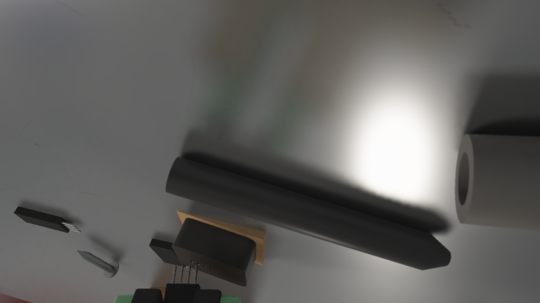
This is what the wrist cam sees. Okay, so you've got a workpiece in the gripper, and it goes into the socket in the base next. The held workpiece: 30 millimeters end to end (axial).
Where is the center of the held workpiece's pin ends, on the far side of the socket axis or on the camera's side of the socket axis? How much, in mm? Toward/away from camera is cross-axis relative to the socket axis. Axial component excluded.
Camera's side, 1.5 mm
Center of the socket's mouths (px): (200, 265)
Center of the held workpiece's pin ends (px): (186, 266)
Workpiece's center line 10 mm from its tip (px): (182, 295)
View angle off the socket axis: 77.5 degrees
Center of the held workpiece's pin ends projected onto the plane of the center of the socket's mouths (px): (189, 259)
